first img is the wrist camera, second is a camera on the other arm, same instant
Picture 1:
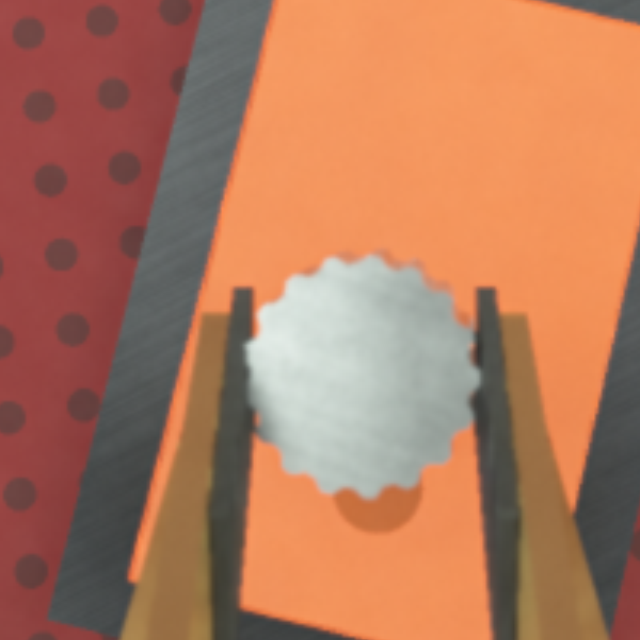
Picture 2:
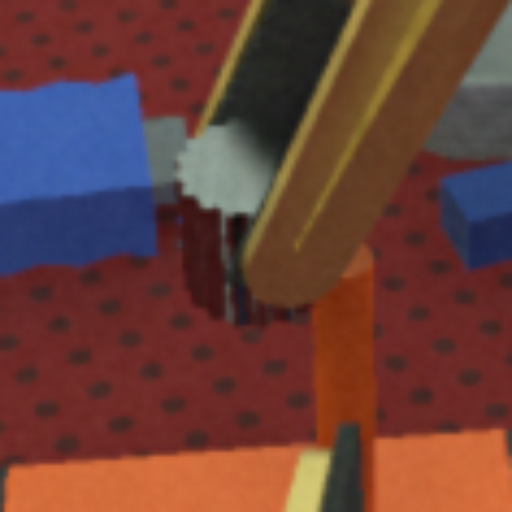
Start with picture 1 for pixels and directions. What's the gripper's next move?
Swing the held knob's rear end 2.7° to the right, pivoting on its leading end. Move the held knob 1 mm to the right and 11 mm toward the bottom of the picture. Then push it straight on.
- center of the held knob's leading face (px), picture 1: (371, 356)
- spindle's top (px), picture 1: (377, 487)
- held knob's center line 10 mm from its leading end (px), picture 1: (365, 366)
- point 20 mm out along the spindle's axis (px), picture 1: (379, 532)
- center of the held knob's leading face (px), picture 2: (258, 276)
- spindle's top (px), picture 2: (341, 258)
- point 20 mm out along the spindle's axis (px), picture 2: (338, 128)
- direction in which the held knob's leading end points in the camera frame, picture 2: [-0.05, 0.80, 0.59]
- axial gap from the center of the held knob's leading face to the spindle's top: 1 mm
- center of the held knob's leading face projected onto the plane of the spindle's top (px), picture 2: (258, 280)
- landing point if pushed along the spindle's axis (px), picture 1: (371, 355)
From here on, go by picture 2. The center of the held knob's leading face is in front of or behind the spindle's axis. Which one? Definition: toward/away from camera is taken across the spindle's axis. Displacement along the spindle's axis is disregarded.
in front
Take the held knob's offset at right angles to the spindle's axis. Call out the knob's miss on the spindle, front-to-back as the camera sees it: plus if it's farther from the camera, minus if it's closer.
-3 mm
